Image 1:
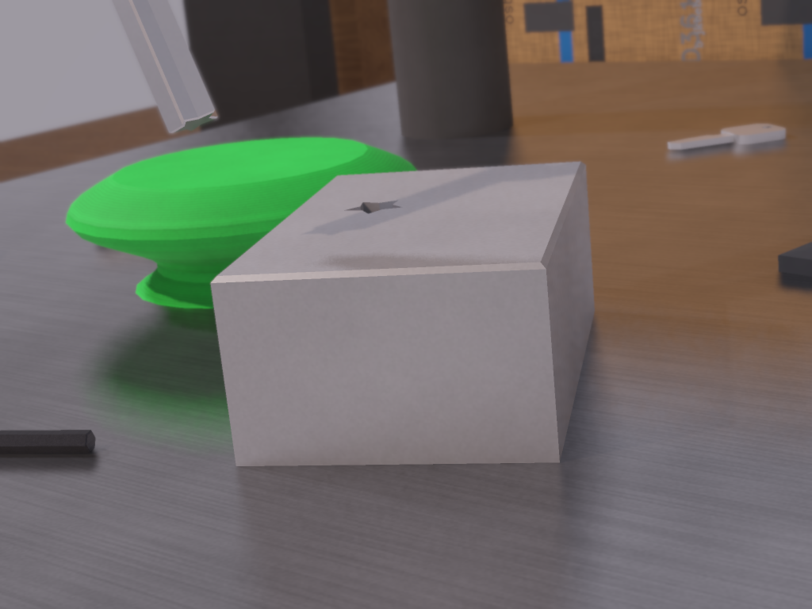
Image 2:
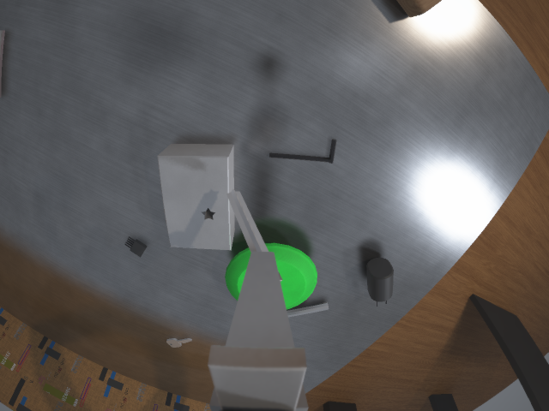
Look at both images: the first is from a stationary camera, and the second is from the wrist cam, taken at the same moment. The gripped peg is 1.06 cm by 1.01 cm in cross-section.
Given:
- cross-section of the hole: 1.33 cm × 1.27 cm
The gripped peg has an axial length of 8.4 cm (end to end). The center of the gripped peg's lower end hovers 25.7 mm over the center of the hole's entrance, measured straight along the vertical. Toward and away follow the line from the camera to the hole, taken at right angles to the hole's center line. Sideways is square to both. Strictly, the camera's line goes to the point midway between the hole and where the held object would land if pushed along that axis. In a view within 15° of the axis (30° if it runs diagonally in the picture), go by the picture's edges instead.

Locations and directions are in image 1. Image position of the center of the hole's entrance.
(375, 206)
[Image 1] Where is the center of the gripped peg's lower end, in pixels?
(195, 123)
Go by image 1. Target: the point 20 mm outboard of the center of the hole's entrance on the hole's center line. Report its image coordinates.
(365, 116)
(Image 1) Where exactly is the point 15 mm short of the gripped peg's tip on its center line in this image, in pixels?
(165, 54)
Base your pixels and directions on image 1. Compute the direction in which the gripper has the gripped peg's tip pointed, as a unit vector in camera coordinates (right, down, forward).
[0.40, 0.91, -0.05]
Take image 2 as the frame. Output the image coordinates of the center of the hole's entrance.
(208, 214)
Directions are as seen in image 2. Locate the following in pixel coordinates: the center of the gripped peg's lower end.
(233, 194)
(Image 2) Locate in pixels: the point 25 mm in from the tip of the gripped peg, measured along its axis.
(242, 215)
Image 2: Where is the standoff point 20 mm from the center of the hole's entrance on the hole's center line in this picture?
(204, 226)
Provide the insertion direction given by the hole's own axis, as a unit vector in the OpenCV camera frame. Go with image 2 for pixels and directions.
[-0.02, -0.47, 0.88]
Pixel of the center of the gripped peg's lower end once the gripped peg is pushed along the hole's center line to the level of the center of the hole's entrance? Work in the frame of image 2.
(236, 180)
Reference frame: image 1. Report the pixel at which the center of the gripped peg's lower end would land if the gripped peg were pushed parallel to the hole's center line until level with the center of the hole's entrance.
(213, 250)
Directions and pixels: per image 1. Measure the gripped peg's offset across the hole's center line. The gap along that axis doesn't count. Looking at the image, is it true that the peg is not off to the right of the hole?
Yes
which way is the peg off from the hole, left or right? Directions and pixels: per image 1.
left
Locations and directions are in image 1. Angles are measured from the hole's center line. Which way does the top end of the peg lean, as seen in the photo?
Left
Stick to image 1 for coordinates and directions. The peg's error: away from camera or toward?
Toward the camera.
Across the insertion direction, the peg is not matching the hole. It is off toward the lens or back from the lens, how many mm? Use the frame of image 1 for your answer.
Toward the lens, 24.6 mm.
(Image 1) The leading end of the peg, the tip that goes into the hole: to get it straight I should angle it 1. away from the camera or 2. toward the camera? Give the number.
1
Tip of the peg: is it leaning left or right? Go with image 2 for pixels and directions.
Left.
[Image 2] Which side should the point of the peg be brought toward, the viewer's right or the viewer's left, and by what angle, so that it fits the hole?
The viewer's right, 25°
